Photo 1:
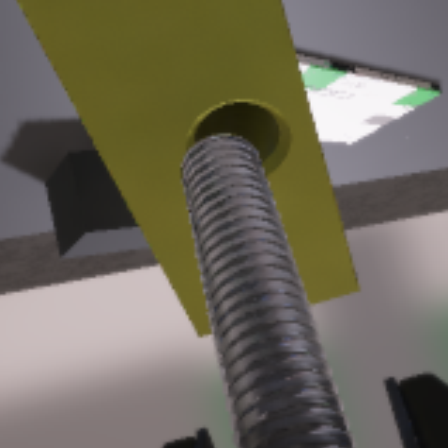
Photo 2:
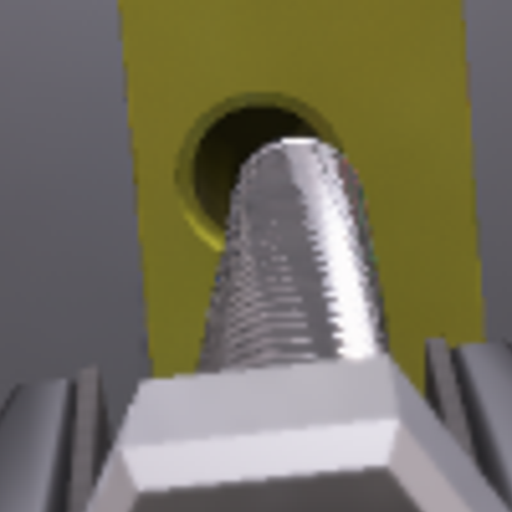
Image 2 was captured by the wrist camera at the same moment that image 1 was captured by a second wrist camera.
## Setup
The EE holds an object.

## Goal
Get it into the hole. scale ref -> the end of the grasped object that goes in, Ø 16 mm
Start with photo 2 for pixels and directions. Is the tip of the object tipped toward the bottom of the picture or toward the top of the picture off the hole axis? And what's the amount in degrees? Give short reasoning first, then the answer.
Tip at (298, 200)
50 mm back along its center line: (295, 354)
If it were straight, that would be at (325, 343)
The difference has a component of 11.1 px toward the bottom of the picture
At about 11.61 px/mm, that's 11.1 / 11.61 = 1.0 mm
Its tail end leans asin(1.0 / 50) = 1° that way, so its tip points toward the top of the picture
Answer: 1° up
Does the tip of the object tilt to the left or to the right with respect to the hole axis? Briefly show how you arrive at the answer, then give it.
Tip at (298, 200)
50 mm back along its center line: (295, 354)
If it were straight, that would be at (325, 343)
The difference has a component of 29.7 px to the left
At about 11.94 px/mm, that's 29.7 / 11.94 = 2.5 mm
Its tail end leans asin(2.5 / 50) = 3° that way, so its tip points to the right
Answer: Right
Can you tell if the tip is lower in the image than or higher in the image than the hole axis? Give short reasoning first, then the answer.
Tip at (298, 200), hole at (261, 176)
Gap along the axis ≈ 6.6 mm
Pushed straight in, it lands at (296, 187)
Its miss has a component of 11.2 px toward the bottom of the picture
Scale that way ≈ 7.87 px/mm
Offset = 11.2 / 7.87 = 1.4 mm
Answer: Lower
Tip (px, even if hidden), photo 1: (219, 164)
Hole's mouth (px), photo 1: (238, 144)
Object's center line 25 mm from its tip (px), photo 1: (243, 254)
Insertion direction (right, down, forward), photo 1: [-0.13, -0.66, 0.74]
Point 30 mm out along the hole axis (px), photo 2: (266, 241)
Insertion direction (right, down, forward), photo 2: [-0.01, -0.09, 1.00]
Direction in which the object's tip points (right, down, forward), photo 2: [0.04, -0.11, 0.99]
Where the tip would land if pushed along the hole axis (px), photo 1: (216, 144)
